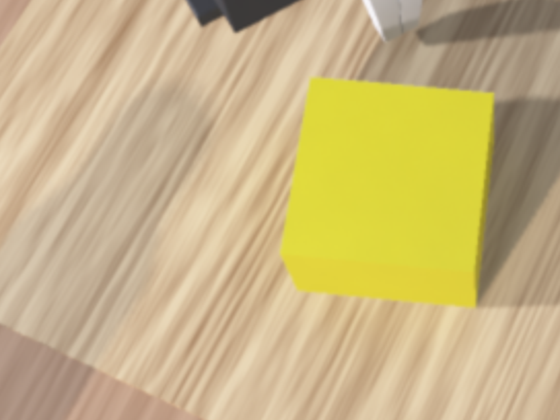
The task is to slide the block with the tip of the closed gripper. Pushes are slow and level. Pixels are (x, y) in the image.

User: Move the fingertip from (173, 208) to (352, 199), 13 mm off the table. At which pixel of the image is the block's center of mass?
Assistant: (393, 193)

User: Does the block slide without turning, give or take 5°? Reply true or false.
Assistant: true
